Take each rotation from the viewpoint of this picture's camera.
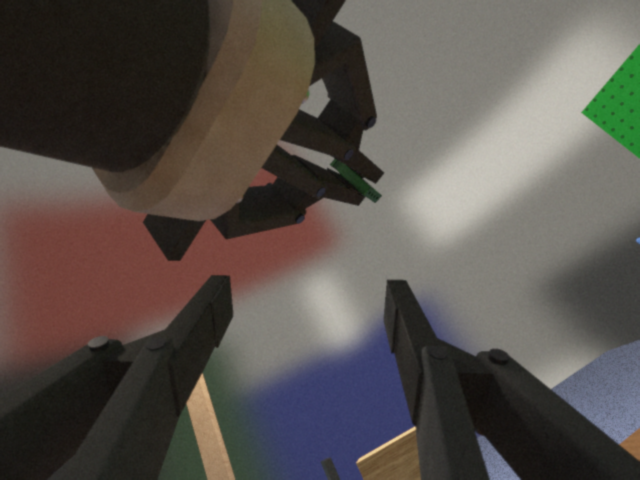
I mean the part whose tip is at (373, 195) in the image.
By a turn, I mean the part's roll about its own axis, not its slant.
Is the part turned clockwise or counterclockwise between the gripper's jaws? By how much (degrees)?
clockwise, 4 degrees
